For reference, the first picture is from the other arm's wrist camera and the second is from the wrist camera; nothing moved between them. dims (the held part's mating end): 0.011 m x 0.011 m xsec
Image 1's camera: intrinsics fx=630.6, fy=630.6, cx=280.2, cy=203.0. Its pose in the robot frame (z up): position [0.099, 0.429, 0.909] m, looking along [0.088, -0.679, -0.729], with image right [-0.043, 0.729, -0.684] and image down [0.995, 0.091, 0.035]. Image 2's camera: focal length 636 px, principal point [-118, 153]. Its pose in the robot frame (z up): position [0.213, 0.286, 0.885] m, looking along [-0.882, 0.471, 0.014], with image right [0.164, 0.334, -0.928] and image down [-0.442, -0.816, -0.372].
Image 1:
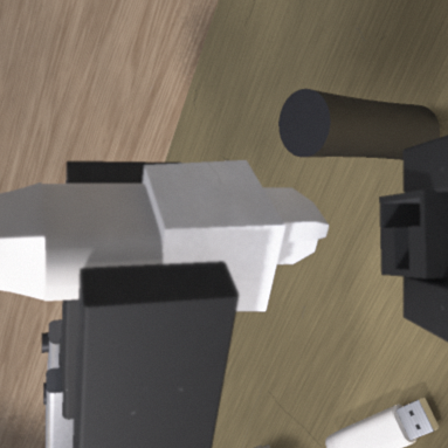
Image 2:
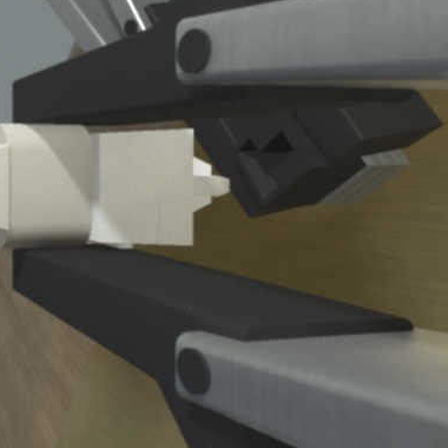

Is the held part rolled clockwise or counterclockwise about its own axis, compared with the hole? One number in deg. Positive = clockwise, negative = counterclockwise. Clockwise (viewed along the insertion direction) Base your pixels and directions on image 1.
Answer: 36
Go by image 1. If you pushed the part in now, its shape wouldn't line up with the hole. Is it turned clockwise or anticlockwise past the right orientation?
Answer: It's turned clockwise past it.
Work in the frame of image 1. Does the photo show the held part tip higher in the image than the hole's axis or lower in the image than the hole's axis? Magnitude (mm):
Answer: higher, 0.8 mm
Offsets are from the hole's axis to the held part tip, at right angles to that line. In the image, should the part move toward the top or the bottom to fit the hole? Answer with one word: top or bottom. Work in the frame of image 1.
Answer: bottom
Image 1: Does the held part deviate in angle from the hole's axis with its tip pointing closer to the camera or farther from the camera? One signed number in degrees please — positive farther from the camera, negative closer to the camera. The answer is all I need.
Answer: 1
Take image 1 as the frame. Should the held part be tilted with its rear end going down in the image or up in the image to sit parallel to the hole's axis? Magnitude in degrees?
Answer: up, 1°
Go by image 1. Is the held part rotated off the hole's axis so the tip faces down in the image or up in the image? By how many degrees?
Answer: up, 1°
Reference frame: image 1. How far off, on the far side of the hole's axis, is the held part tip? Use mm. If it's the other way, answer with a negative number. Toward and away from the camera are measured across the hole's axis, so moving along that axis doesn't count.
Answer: 5.2
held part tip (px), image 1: [316, 230]
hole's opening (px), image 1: [401, 234]
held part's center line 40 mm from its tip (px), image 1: [74, 238]
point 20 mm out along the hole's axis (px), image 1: [294, 235]
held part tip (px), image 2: [215, 184]
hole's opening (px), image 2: [267, 157]
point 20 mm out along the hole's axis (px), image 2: [178, 160]
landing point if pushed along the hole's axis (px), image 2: [277, 182]
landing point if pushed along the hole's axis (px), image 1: [385, 230]
